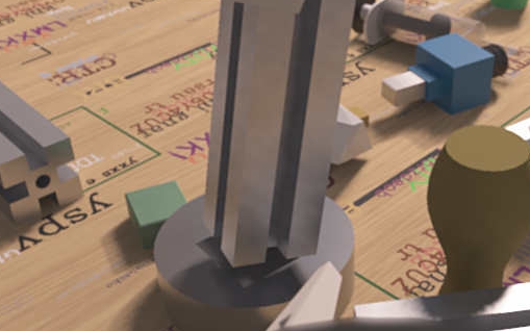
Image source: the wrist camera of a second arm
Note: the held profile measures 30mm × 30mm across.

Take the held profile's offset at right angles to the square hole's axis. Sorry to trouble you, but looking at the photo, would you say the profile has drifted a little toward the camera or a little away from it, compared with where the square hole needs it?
toward
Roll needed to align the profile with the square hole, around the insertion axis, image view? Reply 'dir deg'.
ccw 14
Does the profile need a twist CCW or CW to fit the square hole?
It needs a 14° twist CCW.
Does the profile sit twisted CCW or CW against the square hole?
It sits twisted 14° CW.
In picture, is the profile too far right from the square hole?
Yes
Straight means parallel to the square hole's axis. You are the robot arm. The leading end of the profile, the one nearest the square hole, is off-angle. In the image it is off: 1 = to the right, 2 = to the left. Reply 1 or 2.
2
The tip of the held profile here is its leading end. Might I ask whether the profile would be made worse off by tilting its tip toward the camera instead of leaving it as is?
Yes
